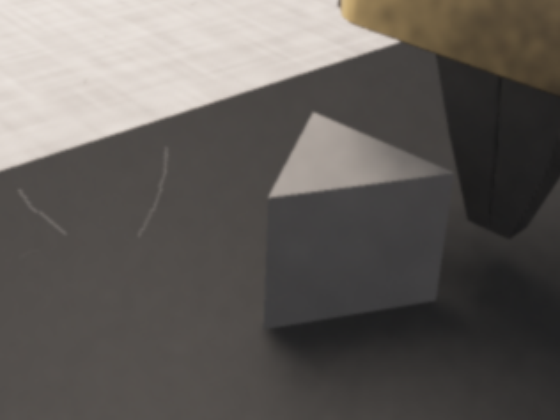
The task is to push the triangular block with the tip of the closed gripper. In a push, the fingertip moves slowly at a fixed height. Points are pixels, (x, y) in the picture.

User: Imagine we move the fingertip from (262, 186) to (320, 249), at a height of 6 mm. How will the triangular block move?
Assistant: It slides, and turns clockwise by about 30° (seen from above).
